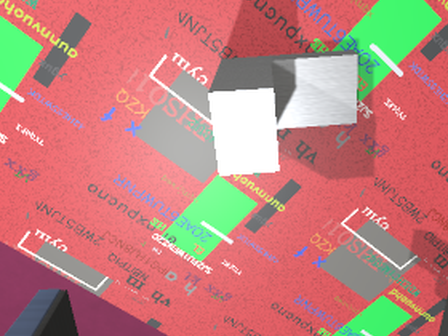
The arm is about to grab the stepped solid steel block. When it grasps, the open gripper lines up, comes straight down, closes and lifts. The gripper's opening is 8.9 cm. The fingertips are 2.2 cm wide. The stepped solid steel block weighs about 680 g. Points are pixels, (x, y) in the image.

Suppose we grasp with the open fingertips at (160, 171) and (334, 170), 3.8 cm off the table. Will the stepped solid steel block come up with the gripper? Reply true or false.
false
